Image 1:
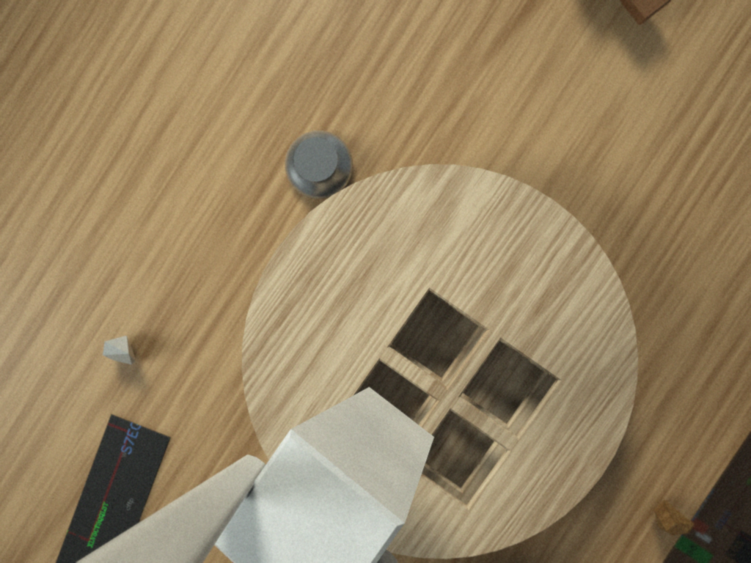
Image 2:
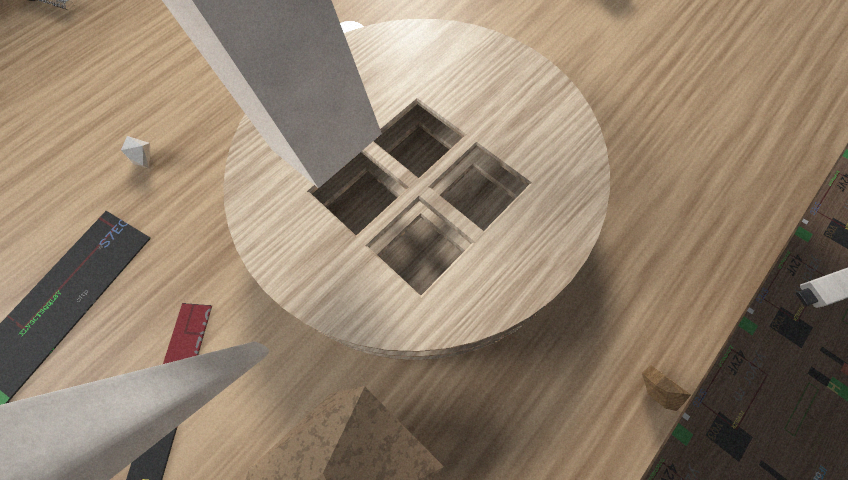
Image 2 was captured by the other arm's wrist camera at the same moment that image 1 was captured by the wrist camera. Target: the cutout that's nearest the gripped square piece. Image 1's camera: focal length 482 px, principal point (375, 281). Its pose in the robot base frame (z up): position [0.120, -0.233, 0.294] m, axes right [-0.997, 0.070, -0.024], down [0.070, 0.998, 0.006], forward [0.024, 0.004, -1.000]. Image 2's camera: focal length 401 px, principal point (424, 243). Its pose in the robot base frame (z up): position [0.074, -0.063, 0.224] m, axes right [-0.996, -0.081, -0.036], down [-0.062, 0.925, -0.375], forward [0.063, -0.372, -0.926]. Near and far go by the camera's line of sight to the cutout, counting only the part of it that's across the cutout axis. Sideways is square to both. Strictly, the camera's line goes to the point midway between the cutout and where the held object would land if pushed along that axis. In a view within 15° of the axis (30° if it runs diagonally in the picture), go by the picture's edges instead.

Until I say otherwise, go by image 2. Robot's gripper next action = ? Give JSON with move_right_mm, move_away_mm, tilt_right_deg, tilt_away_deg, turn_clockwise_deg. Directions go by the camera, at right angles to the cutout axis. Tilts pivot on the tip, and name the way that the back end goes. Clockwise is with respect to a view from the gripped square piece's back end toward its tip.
{"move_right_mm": 5.4, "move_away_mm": 0.4, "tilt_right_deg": 5, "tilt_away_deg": -11, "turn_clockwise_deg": 0}
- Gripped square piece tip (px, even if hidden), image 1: (378, 443)
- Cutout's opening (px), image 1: (388, 409)
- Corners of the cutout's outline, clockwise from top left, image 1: (379, 360), (437, 401), (396, 457), (339, 417)
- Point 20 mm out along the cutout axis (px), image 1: (388, 420)
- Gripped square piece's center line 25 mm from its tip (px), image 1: (366, 457)
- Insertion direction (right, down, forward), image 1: [0.02, -0.01, 1.00]
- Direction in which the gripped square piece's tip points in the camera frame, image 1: [0.19, 0.11, 0.98]
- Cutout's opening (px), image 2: (357, 189)
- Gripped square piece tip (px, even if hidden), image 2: (326, 143)
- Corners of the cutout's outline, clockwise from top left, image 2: (309, 191), (359, 148), (407, 187), (355, 234)
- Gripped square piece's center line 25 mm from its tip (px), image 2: (300, 96)
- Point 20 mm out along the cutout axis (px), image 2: (350, 168)
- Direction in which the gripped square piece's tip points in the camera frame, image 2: [0.18, 0.49, 0.85]
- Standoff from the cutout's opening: 43 mm
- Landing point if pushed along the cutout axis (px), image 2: (348, 194)
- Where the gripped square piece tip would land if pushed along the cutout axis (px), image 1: (380, 415)
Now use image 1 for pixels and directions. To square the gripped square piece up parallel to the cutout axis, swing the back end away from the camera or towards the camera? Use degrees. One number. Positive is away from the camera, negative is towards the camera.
6.3
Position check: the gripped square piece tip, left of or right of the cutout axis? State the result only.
Left
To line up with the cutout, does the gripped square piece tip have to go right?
Yes
